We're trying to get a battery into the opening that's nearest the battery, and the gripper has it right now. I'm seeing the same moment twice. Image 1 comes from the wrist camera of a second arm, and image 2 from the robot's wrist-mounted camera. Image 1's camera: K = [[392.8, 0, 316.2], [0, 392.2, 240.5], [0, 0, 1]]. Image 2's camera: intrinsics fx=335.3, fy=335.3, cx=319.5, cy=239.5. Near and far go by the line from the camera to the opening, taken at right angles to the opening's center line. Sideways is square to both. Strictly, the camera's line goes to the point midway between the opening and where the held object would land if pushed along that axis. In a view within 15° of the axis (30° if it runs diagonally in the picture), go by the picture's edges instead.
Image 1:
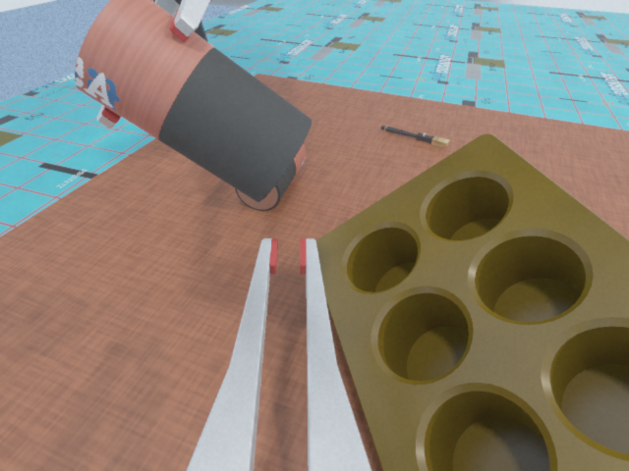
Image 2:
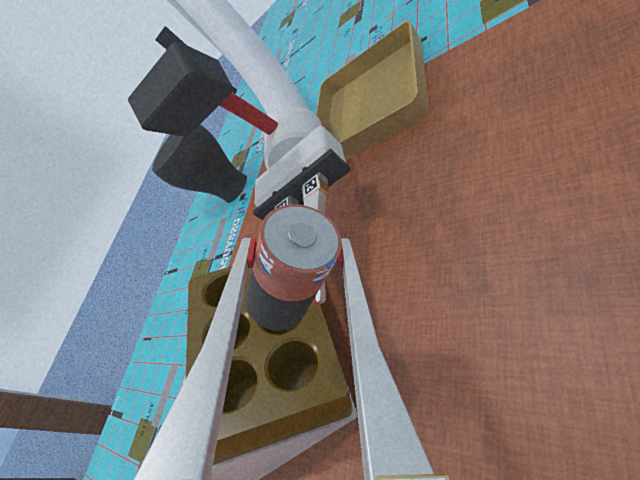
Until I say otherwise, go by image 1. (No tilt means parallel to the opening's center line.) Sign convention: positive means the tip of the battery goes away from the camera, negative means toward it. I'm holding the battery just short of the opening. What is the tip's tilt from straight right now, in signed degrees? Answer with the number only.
-20
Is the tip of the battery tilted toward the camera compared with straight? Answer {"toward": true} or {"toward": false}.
{"toward": true}
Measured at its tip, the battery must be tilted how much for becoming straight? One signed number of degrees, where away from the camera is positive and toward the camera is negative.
+20°
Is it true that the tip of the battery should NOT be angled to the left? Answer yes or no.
no
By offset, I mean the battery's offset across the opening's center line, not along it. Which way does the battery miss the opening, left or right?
left
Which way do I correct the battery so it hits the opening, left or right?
right
